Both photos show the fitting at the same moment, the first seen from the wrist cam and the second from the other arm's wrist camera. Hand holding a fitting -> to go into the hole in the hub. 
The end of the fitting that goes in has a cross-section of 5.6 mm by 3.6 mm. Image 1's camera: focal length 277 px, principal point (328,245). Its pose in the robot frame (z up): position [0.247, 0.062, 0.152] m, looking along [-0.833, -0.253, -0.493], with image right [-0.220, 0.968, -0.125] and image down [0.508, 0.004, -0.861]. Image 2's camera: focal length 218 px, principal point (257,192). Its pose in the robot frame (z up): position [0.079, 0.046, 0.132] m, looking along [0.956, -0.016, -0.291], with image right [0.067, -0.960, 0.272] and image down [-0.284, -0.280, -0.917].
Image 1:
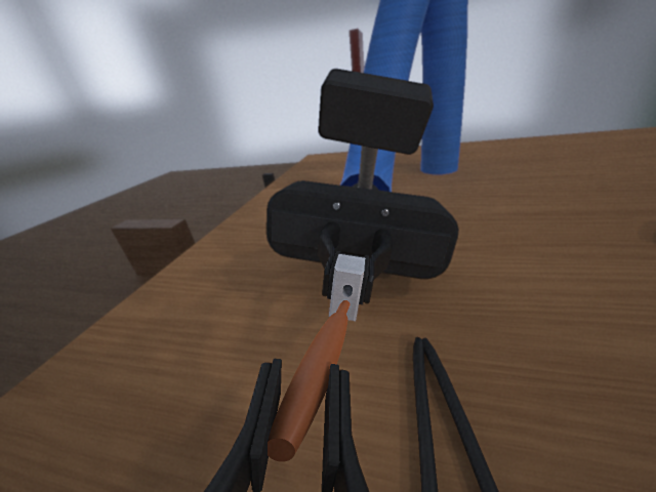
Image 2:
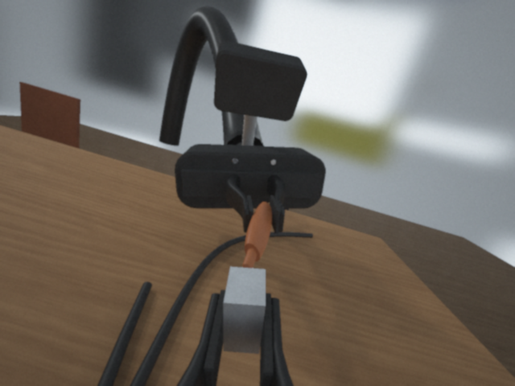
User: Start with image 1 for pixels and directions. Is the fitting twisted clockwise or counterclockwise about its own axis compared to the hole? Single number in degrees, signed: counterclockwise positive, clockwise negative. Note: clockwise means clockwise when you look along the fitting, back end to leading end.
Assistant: -27.3
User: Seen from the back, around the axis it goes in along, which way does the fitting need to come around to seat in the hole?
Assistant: Counterclockwise
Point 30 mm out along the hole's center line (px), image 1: (339,334)
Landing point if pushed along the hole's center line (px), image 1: (346,293)
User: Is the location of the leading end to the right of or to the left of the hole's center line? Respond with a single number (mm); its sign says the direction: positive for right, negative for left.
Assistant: 0
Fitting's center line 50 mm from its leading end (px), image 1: (296,413)
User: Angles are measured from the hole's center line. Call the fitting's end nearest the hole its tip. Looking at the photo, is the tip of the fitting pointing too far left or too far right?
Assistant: It's pointing too far right.
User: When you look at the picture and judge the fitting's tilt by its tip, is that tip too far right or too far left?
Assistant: The tip is too far right.
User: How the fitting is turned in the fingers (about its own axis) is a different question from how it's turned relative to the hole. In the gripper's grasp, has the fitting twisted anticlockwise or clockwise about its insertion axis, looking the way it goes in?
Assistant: Clockwise
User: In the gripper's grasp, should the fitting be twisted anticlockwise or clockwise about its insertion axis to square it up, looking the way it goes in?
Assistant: Anticlockwise
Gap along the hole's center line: 10 mm
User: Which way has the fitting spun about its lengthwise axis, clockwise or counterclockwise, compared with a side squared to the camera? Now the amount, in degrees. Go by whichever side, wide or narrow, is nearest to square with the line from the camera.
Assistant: Clockwise, 14.4°
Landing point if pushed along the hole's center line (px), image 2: (245,287)
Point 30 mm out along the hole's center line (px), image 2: (249,237)
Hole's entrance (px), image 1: (347,290)
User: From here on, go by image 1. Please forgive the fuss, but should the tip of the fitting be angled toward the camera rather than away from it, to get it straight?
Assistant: No
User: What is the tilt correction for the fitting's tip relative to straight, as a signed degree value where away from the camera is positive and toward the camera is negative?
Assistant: +3.8°
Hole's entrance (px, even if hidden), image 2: (245,284)
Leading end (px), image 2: (247,268)
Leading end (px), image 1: (344,304)
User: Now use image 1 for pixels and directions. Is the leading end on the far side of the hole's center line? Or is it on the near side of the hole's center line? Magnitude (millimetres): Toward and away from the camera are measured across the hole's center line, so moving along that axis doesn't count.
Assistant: Far side, 1 mm
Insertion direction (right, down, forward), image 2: [-0.03, 0.45, -0.89]
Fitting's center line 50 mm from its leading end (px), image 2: (264,215)
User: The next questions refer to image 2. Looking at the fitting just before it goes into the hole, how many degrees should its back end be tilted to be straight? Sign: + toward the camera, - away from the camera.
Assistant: +3.3°
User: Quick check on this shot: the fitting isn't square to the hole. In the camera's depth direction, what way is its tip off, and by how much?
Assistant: Toward the camera, 3.3°
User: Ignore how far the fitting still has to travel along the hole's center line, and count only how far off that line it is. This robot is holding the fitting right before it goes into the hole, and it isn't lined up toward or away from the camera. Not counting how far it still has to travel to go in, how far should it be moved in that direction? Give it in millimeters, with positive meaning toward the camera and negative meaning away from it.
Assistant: +1 mm
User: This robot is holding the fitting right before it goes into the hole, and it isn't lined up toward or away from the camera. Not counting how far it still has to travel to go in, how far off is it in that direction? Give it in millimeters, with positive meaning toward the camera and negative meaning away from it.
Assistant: -1 mm
